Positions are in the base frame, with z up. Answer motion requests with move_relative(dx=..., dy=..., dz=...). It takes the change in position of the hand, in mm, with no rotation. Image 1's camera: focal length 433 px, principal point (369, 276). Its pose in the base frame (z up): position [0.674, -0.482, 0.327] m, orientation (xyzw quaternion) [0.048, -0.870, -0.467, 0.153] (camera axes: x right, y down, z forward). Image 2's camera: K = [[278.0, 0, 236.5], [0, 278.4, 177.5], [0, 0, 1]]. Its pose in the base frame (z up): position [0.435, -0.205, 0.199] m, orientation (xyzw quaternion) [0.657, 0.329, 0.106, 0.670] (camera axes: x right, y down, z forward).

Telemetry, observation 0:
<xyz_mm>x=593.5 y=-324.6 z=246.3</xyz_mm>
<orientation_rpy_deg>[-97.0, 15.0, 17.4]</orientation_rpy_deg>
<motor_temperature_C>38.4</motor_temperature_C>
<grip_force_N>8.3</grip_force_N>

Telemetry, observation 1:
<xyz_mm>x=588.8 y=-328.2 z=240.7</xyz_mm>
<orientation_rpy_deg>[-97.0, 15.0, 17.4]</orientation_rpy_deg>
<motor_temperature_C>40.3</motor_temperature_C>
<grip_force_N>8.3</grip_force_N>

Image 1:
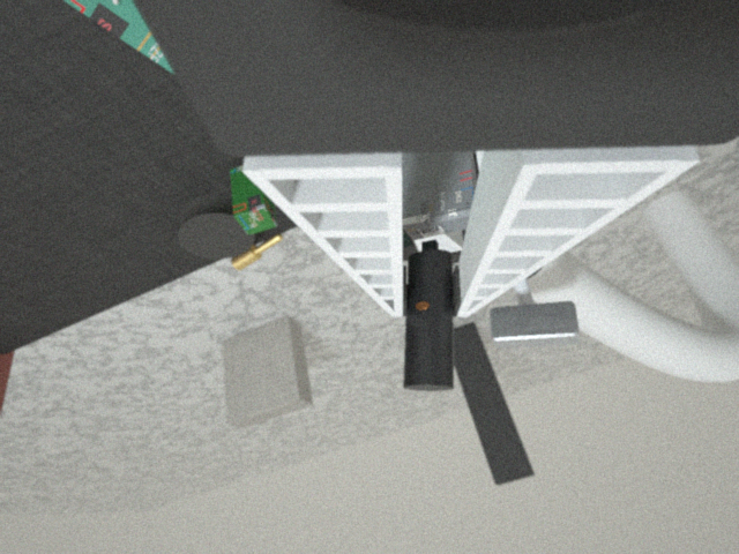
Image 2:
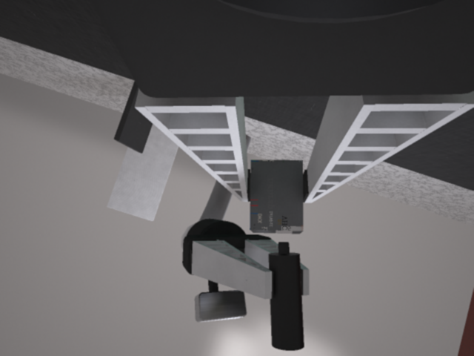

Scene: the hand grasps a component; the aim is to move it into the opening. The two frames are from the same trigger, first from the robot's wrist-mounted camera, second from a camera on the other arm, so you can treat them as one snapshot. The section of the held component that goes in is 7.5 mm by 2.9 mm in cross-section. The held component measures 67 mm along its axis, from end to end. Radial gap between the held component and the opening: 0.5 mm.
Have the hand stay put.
move_relative(dx=0.0, dy=0.0, dz=0.0)
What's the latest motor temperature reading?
40.3 C
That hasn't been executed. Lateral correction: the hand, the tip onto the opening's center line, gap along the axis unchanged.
move_relative(dx=0.0, dy=0.0, dz=0.0)
